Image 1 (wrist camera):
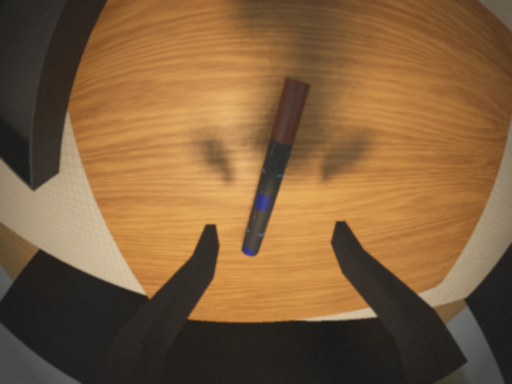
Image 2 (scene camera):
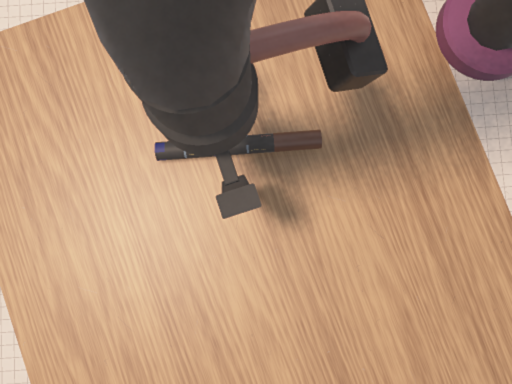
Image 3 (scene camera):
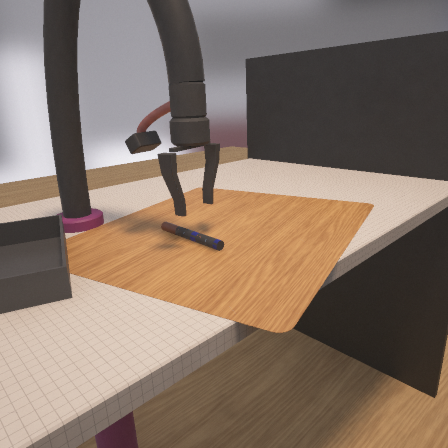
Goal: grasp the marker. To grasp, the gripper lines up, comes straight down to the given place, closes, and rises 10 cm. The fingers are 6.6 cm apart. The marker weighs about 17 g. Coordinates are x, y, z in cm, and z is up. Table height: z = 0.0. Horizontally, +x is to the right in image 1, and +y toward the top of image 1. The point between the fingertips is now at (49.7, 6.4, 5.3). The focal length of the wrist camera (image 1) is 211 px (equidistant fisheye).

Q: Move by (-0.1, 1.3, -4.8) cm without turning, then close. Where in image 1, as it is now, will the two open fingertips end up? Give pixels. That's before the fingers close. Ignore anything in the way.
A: (225, 178) and (315, 177)

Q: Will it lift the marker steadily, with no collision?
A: Yes
